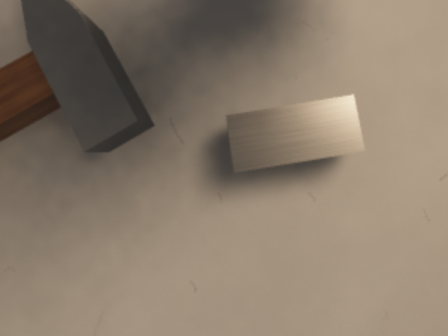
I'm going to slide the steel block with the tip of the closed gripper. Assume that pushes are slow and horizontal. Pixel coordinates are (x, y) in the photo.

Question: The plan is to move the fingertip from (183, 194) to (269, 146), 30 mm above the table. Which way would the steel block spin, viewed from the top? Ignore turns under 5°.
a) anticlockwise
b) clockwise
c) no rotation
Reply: c
